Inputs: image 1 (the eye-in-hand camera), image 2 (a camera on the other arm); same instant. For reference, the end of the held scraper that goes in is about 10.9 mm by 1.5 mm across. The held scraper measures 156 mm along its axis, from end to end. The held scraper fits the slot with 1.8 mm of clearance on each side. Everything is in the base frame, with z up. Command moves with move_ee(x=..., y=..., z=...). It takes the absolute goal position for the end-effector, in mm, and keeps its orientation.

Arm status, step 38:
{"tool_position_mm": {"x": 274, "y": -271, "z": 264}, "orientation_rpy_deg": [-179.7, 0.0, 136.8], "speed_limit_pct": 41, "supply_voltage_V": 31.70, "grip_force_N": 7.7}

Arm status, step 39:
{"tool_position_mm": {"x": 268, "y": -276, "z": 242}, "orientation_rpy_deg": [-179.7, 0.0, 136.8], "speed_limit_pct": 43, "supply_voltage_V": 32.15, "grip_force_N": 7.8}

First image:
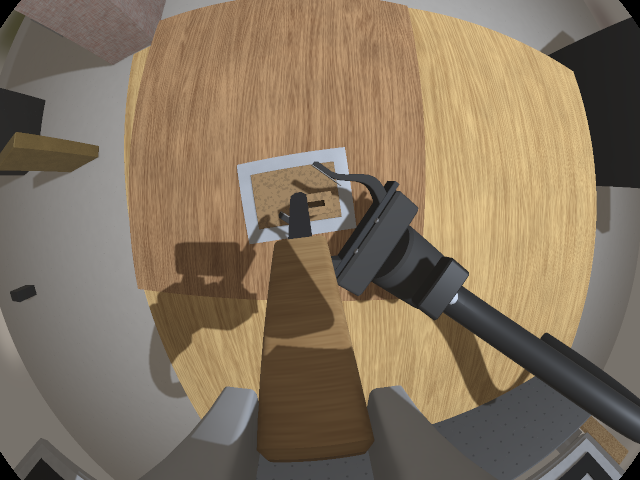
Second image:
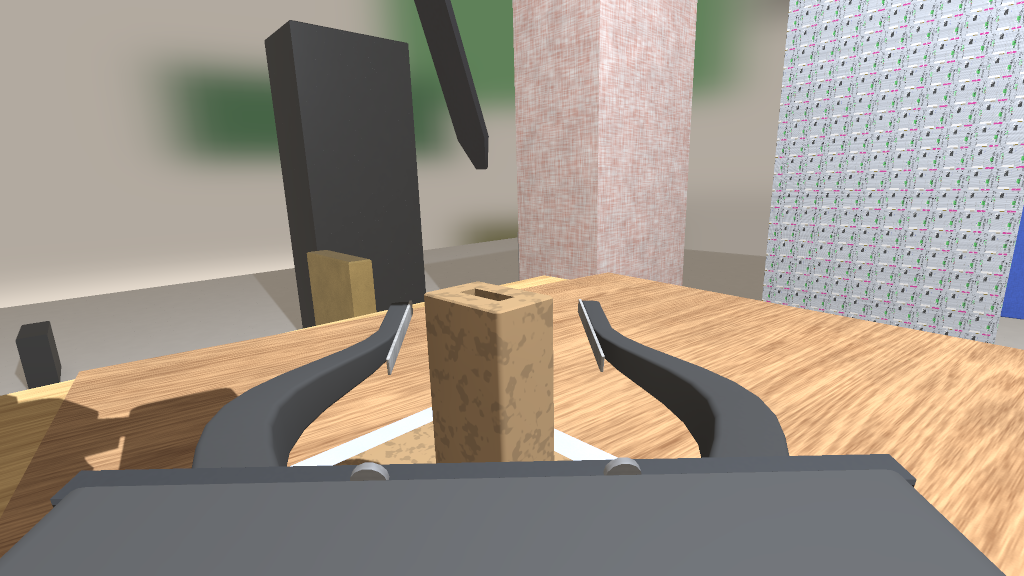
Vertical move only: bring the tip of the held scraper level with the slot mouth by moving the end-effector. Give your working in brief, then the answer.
Now at {"x": 268, "y": -276, "z": 242}
Move by {"x": 0, "y": 0, "z": -30}
x: 268 + 0 = 268
y: -276 + 0 = -276
z: 242 - 30 = 212
Answer: move_ee(x=268, y=-276, z=212)
